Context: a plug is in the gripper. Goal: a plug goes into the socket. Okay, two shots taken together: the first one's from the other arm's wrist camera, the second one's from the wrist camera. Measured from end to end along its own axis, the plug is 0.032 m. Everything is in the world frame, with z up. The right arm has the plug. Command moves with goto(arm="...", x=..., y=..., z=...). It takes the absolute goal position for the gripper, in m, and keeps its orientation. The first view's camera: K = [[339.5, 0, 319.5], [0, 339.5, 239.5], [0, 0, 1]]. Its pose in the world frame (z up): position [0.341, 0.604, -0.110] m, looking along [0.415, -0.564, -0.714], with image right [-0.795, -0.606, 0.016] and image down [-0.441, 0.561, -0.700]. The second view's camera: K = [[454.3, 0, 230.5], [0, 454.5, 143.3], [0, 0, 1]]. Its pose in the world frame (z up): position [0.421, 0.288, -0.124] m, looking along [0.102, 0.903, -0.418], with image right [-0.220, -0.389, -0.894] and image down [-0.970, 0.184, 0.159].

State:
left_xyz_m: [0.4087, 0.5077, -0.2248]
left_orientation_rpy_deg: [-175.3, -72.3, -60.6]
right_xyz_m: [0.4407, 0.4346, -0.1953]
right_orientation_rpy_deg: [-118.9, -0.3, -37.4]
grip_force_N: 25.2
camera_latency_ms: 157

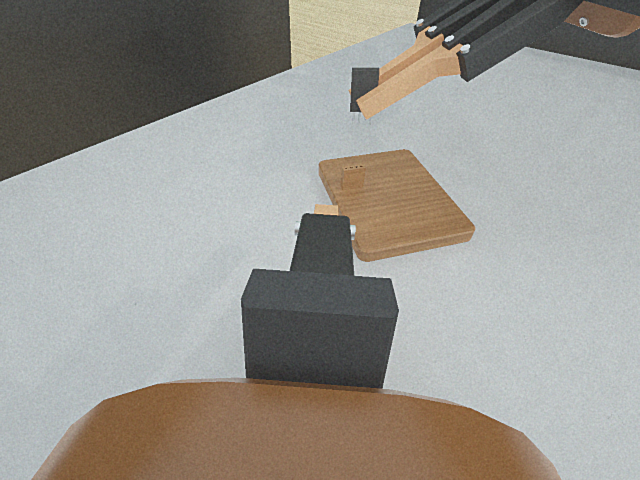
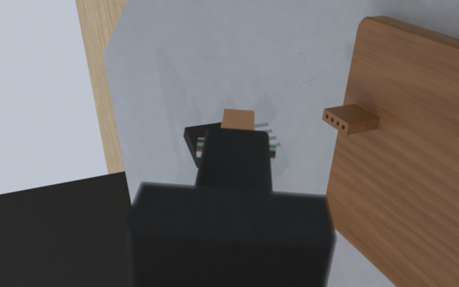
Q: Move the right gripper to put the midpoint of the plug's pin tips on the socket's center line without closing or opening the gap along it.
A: goto(arm="right", x=0.4417, y=0.4369, z=-0.1953)
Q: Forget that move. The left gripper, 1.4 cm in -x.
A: goto(arm="left", x=0.3947, y=0.5077, z=-0.2248)
